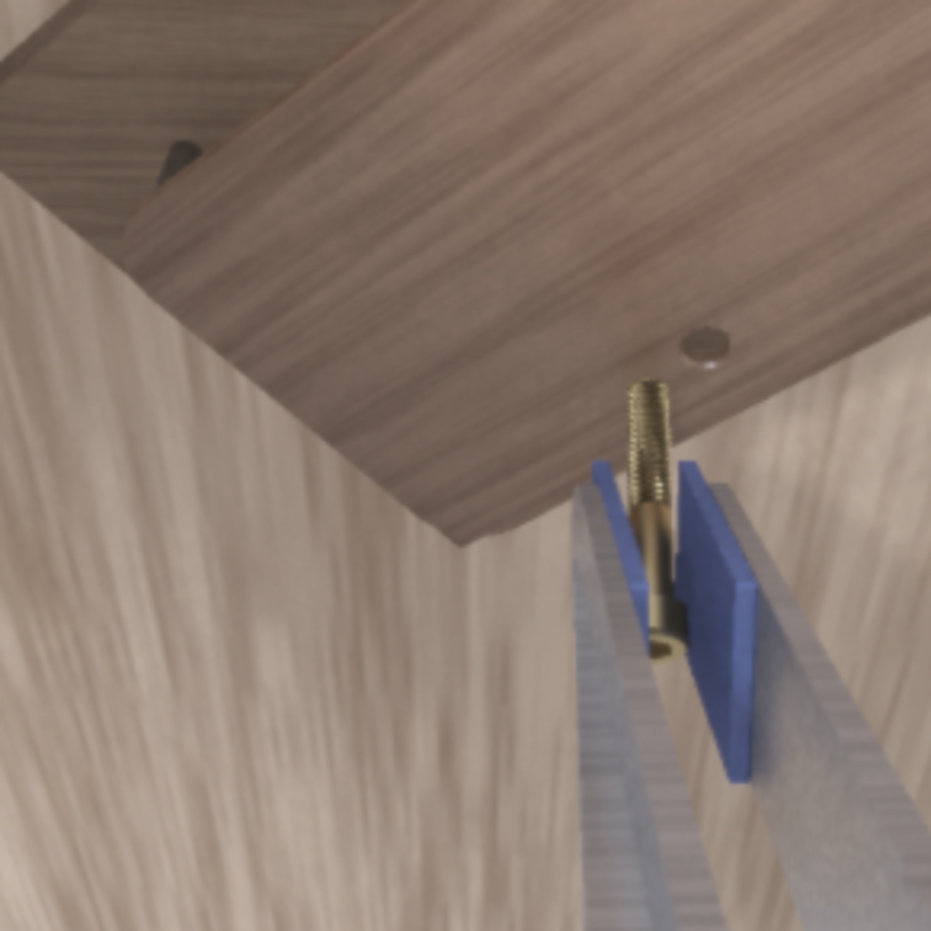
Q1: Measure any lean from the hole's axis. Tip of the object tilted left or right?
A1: Right
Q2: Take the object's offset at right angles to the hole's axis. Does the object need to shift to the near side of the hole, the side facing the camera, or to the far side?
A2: near
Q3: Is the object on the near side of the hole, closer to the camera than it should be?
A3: No
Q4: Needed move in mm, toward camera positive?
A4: 6 mm
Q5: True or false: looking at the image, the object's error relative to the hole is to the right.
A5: False
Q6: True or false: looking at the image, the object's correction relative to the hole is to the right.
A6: True
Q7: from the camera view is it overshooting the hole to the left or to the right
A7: to the left
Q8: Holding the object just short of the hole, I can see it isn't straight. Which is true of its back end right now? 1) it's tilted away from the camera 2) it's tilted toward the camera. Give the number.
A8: 1
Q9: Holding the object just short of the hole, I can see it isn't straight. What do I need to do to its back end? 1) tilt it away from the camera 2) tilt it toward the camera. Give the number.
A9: 2
